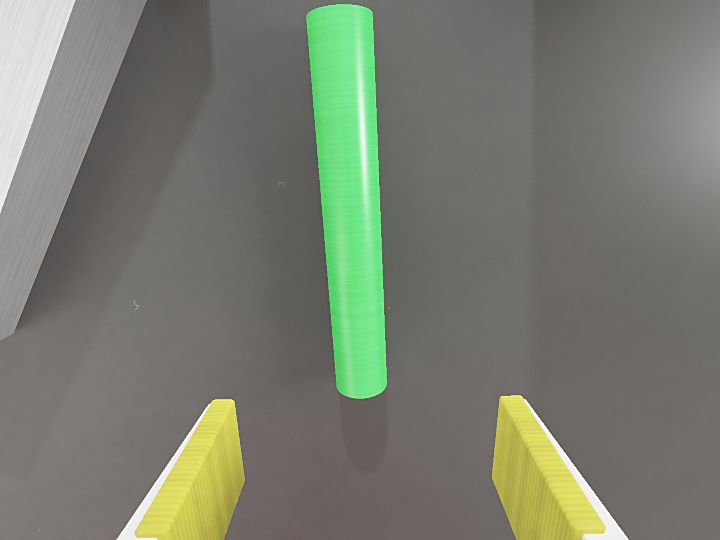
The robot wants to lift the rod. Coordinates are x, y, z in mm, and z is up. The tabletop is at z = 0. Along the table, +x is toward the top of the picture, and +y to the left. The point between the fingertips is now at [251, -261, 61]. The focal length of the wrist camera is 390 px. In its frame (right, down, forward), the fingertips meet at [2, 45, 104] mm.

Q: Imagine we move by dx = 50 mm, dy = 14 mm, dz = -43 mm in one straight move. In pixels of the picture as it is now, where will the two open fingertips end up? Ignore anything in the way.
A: [224, 227] and [426, 224]

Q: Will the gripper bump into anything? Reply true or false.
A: false

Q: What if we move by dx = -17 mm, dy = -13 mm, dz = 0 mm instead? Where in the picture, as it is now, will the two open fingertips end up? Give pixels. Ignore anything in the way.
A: [293, 490] and [536, 488]

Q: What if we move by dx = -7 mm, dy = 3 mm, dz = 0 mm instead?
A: [232, 460] and [480, 457]

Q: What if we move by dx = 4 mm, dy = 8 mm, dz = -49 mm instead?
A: [257, 341] and [434, 339]

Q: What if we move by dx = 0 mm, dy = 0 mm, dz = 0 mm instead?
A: [240, 441] and [495, 438]
